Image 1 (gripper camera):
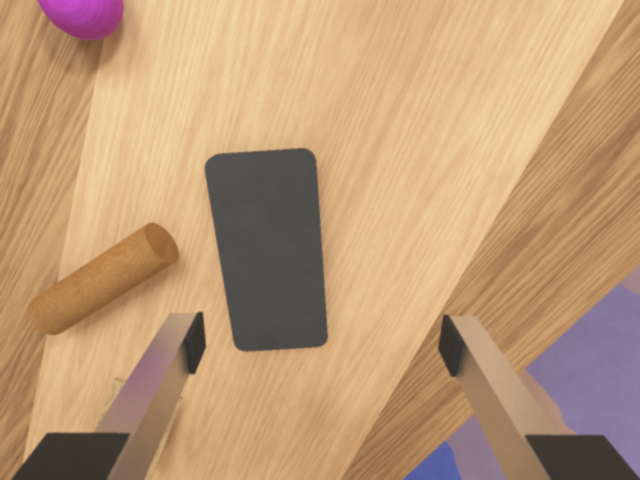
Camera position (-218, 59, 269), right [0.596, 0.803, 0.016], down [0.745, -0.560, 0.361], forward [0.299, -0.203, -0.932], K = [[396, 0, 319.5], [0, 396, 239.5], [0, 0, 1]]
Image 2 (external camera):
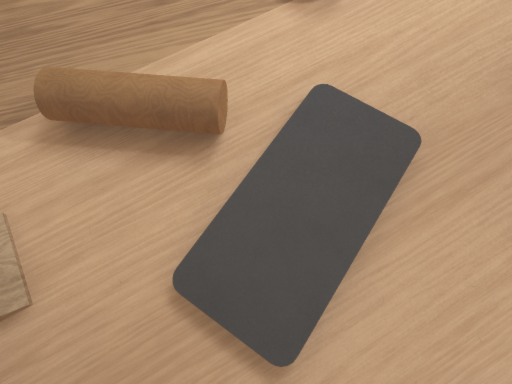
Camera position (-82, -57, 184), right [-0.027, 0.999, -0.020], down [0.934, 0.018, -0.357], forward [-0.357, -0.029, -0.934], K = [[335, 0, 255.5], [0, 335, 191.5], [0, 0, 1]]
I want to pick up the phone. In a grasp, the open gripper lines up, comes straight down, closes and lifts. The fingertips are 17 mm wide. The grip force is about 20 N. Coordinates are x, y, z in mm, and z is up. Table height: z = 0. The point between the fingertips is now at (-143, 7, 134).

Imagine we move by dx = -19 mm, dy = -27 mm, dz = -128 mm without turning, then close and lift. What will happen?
It's held firmly, and lifts cleanly.

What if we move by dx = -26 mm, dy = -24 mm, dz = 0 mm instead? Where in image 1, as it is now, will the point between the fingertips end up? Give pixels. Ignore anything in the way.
(235, 316)

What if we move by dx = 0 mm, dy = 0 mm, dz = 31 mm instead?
(325, 385)

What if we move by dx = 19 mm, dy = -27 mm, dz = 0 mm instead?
(299, 392)

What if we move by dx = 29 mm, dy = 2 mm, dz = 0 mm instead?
(368, 374)

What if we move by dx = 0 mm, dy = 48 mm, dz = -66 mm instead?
(393, 212)

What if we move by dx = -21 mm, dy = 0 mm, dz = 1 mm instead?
(290, 293)

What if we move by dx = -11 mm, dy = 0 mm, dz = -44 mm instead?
(308, 265)
